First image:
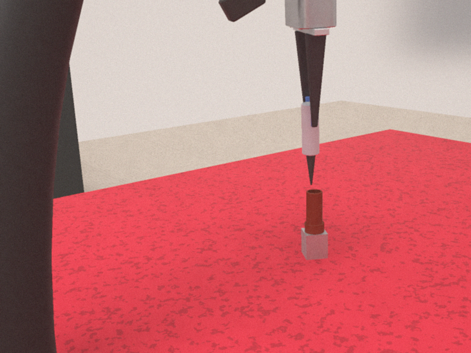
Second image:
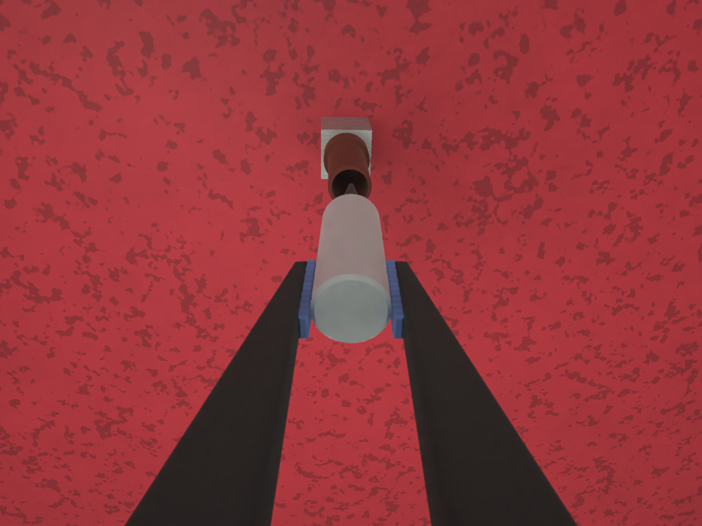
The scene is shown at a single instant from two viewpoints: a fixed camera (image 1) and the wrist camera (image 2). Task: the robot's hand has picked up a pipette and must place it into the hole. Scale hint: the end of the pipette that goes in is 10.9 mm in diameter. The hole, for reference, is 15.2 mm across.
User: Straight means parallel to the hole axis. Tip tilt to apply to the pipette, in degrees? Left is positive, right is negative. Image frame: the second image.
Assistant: +2.3°
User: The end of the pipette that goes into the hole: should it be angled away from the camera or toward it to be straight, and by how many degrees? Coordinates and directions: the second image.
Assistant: Toward the camera, 1.5°
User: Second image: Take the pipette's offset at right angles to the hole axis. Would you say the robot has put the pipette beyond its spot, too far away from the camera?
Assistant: No
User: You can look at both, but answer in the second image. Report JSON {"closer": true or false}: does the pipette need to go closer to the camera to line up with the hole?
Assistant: {"closer": false}
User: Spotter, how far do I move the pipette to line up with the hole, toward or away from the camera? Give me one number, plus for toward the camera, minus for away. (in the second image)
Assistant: -3 mm
